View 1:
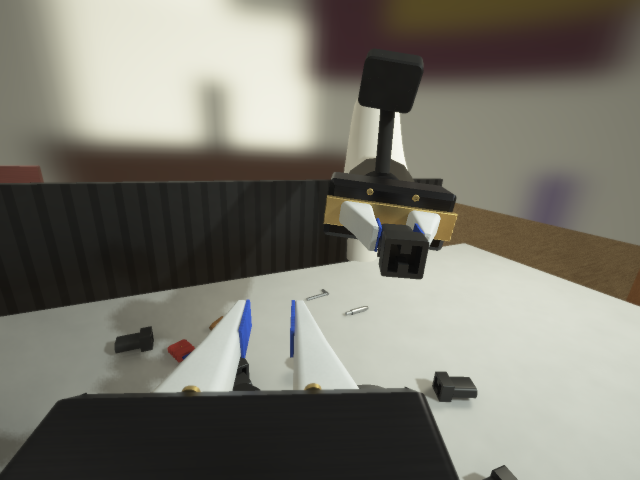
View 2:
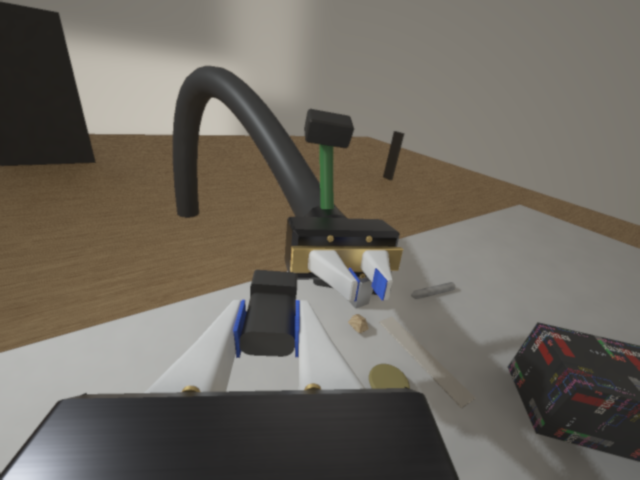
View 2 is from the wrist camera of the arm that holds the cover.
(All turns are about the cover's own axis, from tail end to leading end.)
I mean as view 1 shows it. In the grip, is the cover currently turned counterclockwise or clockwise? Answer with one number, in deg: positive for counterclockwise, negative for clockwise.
4
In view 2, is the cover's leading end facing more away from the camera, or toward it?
Away
